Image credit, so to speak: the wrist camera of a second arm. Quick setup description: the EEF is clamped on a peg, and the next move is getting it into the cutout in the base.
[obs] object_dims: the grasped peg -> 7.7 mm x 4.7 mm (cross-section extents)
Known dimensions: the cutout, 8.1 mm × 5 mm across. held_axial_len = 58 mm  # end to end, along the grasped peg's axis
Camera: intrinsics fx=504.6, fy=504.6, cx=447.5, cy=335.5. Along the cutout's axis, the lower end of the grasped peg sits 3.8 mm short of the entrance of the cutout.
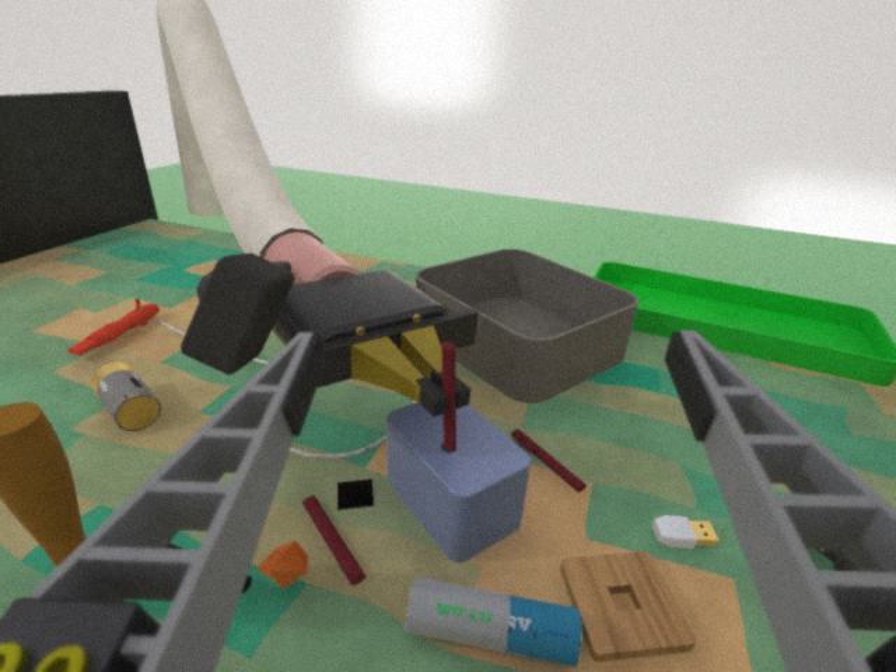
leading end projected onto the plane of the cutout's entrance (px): (449, 453)
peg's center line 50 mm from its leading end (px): (448, 361)

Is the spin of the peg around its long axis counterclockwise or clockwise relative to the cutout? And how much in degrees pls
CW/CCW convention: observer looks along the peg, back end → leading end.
Hard to tell from this view: probably between 9° clockwise and 22° counterclockwise. I'd look again from closer, or from another side.

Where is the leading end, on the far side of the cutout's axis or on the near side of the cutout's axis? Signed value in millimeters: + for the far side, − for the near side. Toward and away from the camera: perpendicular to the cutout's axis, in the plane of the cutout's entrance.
-3.6

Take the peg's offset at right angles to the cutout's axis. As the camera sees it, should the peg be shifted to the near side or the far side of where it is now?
the far side
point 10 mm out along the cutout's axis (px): (447, 432)

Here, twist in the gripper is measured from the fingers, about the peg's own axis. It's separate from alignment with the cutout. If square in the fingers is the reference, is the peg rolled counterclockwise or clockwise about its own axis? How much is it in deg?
Can't tell exactly from this view: probably between 21° clockwise and 10° counterclockwise. A closer look or another angle would help.

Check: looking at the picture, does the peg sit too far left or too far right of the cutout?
Too far right

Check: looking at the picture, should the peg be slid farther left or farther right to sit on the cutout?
Farther left

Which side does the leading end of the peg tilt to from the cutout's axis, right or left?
right

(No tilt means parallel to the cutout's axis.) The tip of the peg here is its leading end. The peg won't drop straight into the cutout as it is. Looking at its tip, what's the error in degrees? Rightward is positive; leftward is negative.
+3°
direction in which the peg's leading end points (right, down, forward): [0.02, 0.86, 0.50]
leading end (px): (450, 447)
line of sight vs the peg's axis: 47°
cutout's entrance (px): (446, 448)
